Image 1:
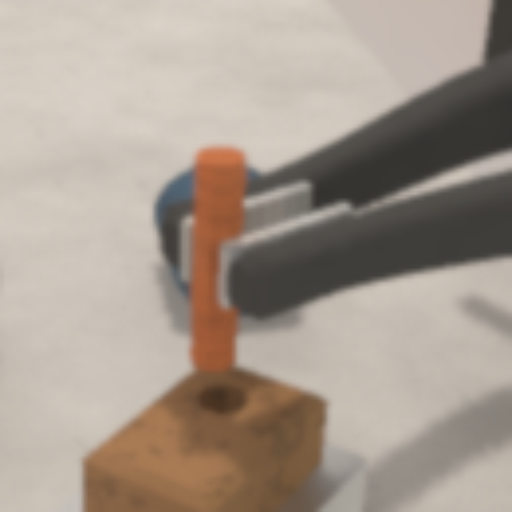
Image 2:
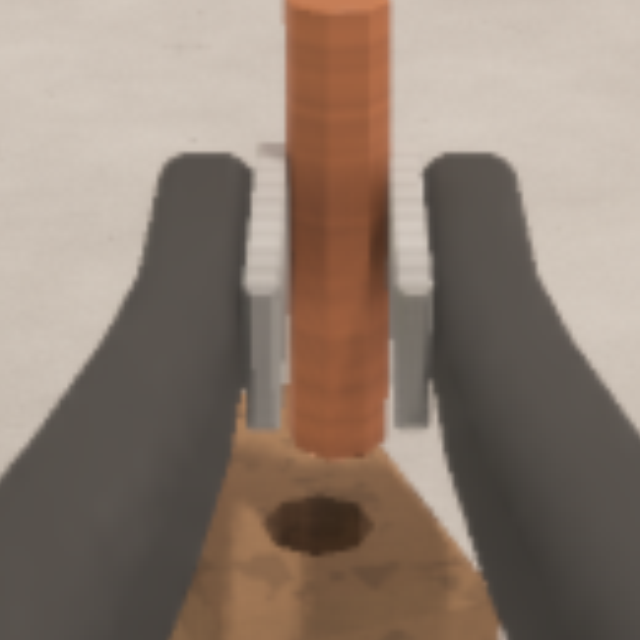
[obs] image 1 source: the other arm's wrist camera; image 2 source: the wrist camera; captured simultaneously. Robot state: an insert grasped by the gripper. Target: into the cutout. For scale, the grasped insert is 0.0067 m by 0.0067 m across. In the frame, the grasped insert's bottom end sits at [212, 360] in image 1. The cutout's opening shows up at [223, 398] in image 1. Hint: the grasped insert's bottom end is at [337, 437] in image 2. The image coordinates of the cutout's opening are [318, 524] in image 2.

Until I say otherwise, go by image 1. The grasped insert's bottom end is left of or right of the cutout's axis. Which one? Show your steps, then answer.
Bottom at [212, 360], cutout at [223, 398]
Gap along the axis ≈ 6.6 mm
Pushed straight in, it lands at [211, 397]
Its miss has a component of 12.3 px left
Scale that way ≈ 6.53 px/mm
Offset = 12.3 / 6.53 = 1.9 mm
=> left
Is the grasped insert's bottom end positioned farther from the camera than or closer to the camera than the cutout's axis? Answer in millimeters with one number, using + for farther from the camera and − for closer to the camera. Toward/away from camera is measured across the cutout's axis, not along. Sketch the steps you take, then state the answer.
Image 1: bottom at [212, 360], cutout at [223, 398]
Image 2: bottom at [337, 437], cutout at [318, 524]
Let g be the gap along the axis, d the offset away from image 1's camera, and s the offset to the right in image 1
s ≈ -1.9 mm
In image 1 it looks 5.7 mm out along the axis: 0.83 g + 0.56 d = 5.7
In image 2 it looks 6.3 mm out along the axis: 0.84 g - 0.34 d - 0.41 s = 6.3
Solving: g = 6.7 mm, d = 0.3 mm
=> 0.3
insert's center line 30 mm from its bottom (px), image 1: [220, 179]
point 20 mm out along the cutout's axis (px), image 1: [228, 285]
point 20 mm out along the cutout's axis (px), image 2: [317, 279]
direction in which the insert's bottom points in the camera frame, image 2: [0.00, 0.91, 0.41]
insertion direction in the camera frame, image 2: [0.00, 0.91, 0.41]
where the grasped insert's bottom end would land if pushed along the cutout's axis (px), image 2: [337, 515]
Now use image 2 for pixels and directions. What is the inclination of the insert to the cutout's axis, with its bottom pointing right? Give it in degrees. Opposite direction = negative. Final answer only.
0
